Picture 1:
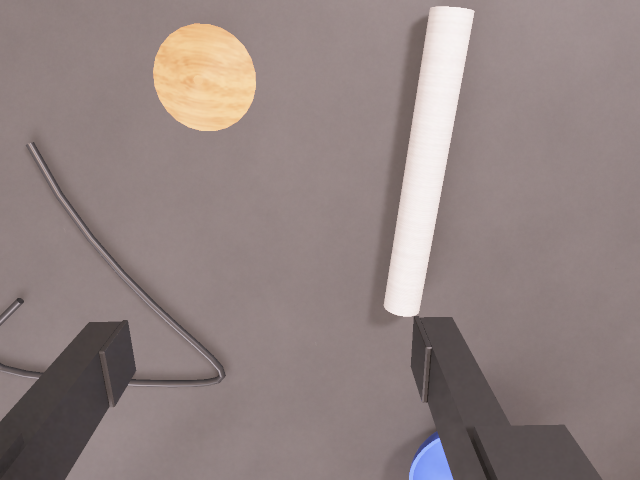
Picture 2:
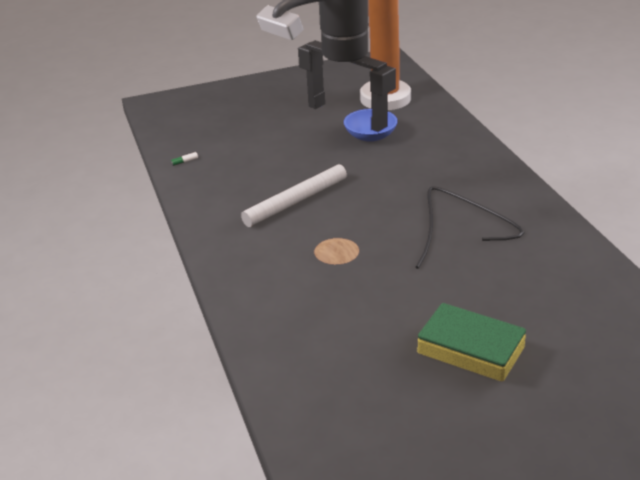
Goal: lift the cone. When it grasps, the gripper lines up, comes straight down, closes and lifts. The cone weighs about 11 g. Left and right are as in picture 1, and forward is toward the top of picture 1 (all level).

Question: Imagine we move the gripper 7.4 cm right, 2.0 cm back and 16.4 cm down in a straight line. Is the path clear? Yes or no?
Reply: No
